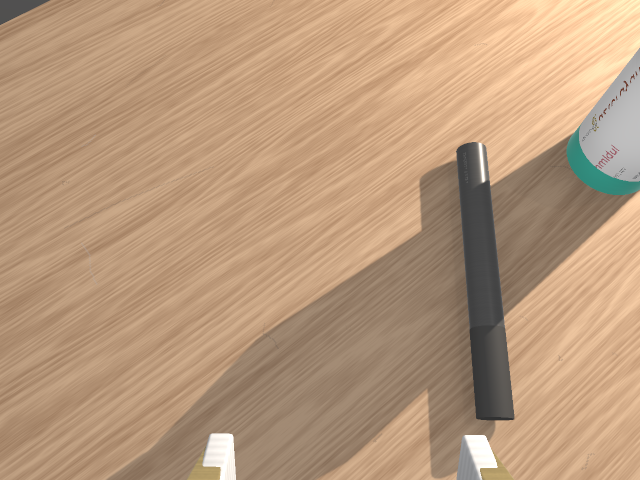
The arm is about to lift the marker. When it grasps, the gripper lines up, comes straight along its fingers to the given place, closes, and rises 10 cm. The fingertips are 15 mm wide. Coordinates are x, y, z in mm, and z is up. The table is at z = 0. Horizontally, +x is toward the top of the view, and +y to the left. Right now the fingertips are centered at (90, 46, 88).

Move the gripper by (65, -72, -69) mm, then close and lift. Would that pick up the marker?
No.

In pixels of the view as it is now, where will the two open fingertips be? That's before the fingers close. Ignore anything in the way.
(422, 307) and (561, 308)
